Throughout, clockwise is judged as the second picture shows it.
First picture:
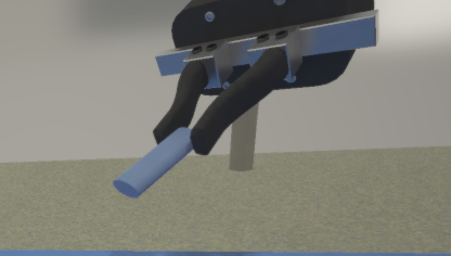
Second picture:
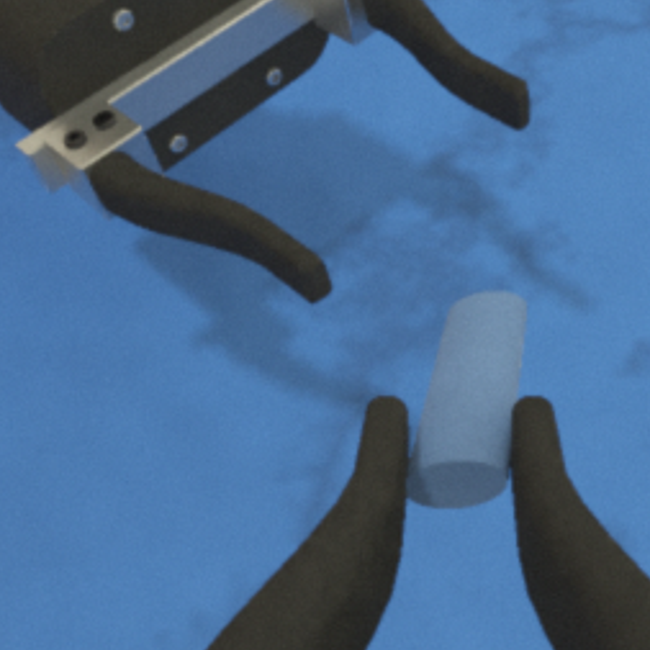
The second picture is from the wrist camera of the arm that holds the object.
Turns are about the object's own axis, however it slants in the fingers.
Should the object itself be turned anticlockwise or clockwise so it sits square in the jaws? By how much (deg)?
14° clockwise
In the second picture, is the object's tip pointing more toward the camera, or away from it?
Away
